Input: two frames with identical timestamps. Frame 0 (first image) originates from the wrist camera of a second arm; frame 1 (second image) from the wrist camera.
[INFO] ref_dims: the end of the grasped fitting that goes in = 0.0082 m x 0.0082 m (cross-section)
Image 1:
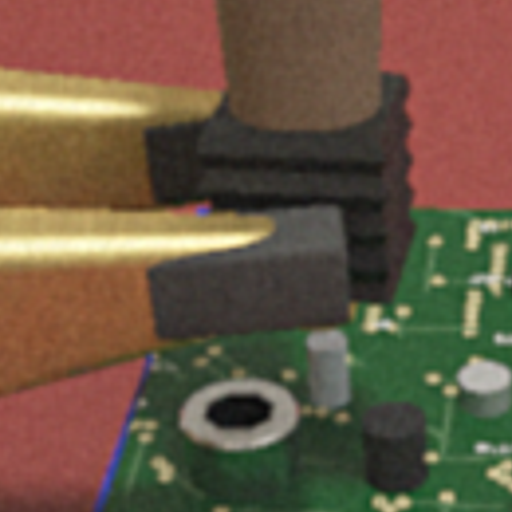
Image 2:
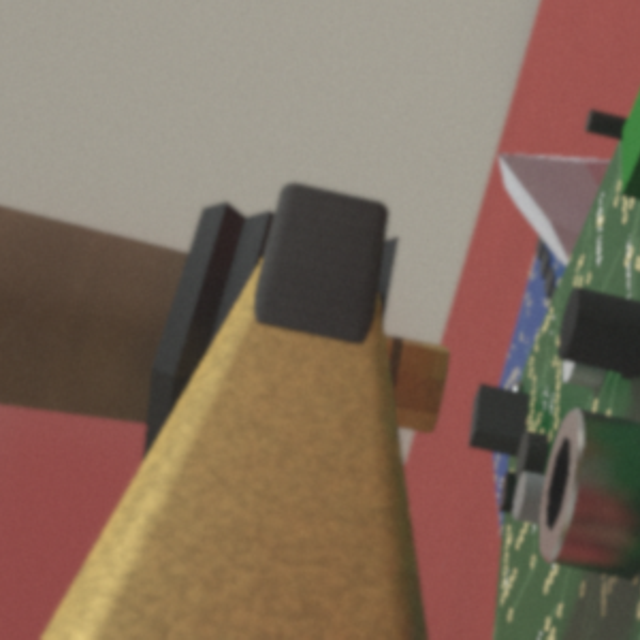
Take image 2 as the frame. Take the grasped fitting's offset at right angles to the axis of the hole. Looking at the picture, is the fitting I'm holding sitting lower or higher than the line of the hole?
higher

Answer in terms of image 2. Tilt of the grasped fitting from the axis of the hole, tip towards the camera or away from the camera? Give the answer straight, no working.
towards

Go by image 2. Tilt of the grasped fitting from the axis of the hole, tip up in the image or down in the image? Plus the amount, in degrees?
1 degree up

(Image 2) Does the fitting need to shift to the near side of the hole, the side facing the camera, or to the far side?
near
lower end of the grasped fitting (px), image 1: [320, 315]
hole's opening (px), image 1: [239, 411]
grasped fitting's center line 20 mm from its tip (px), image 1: [309, 160]
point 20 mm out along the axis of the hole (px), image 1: [224, 267]
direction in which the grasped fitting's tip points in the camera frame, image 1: [0.01, 0.82, 0.58]
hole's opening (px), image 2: [558, 483]
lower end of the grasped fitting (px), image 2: [440, 389]
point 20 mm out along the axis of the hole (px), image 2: [352, 438]
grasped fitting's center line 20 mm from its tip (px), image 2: [244, 351]
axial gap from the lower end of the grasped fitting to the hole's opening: 11.9 mm
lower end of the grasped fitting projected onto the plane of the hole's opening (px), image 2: [554, 415]
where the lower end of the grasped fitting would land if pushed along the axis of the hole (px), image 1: [326, 398]

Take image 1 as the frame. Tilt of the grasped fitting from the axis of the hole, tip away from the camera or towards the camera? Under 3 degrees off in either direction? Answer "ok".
ok

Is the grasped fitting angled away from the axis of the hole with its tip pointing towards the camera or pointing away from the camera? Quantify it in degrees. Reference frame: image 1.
2 degrees towards

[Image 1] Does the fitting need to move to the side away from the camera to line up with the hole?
No

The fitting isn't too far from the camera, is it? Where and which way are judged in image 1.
Yes, it is.
